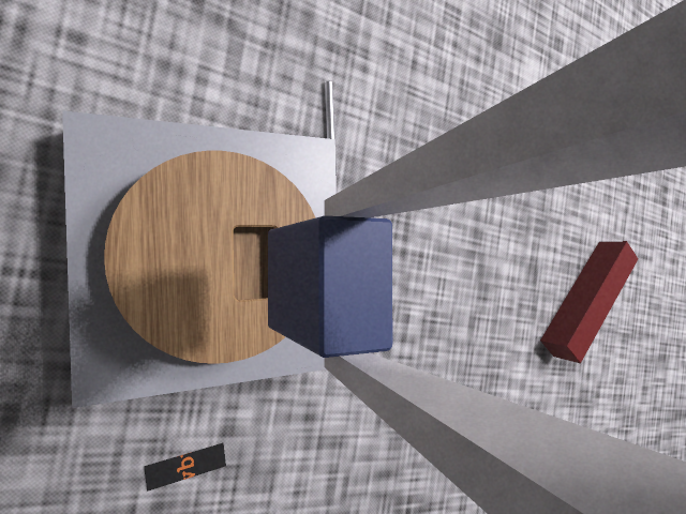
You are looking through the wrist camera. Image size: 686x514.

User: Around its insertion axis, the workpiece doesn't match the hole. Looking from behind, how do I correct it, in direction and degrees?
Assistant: Counter-clockwise by 1.6°
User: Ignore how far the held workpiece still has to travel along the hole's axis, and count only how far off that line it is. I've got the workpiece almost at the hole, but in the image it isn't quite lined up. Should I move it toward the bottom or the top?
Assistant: top
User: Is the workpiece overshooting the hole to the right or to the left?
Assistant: left
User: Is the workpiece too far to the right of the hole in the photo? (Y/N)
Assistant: N
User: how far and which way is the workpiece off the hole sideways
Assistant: 2 mm left
